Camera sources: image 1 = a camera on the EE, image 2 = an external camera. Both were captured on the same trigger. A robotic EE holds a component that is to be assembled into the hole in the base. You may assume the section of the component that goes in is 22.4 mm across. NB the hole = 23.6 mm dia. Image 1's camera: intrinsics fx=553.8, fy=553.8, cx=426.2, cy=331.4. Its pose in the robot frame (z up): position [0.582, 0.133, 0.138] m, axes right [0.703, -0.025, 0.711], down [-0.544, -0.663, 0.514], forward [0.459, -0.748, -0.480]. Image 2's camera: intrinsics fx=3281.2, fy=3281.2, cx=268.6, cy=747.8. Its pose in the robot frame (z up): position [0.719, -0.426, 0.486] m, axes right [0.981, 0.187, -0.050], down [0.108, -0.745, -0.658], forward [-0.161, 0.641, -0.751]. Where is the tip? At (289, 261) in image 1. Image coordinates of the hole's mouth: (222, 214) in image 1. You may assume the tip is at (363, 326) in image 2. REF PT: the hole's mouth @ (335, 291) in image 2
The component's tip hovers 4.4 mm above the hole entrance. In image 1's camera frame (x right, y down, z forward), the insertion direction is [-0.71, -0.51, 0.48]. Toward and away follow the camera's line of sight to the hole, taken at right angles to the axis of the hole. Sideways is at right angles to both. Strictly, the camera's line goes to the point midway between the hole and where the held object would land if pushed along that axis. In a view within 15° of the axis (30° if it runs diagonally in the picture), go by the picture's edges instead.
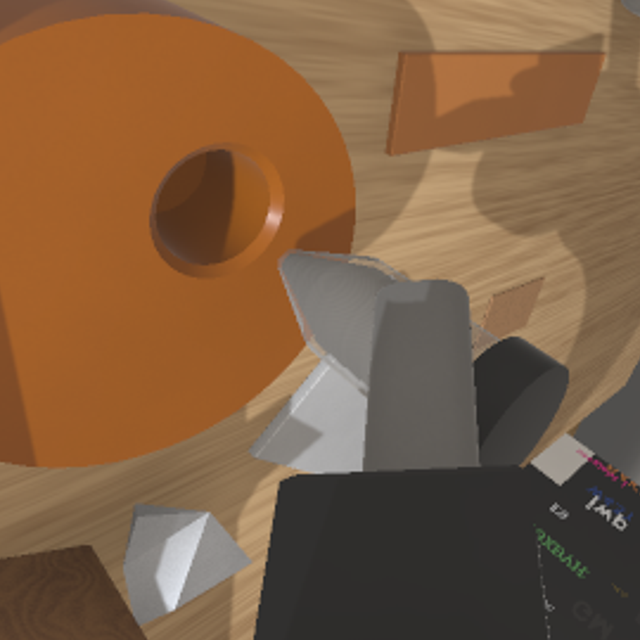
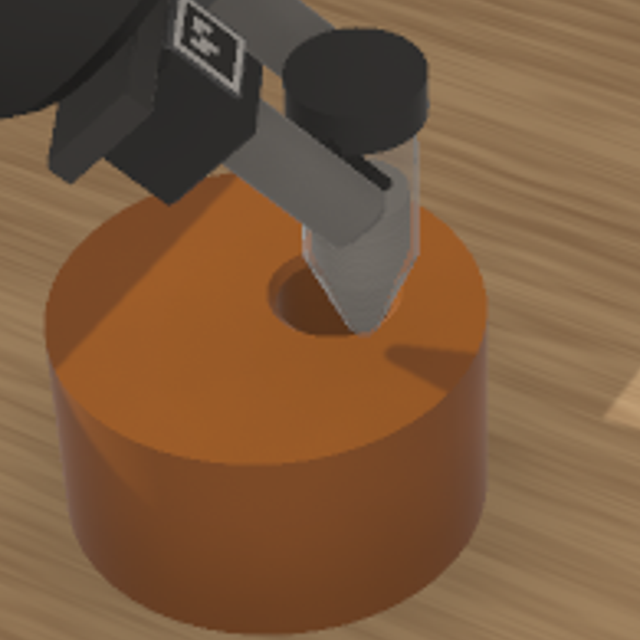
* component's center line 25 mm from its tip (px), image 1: (366, 320)
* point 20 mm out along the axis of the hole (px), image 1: (284, 261)
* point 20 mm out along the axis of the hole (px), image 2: (331, 214)
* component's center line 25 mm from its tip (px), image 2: (360, 228)
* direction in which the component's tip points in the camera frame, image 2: [0.05, 0.66, 0.75]
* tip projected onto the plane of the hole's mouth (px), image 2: (364, 343)
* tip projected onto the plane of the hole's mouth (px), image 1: (277, 252)
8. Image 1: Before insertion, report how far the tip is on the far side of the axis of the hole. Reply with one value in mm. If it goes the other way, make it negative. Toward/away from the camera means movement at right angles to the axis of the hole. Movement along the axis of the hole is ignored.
17
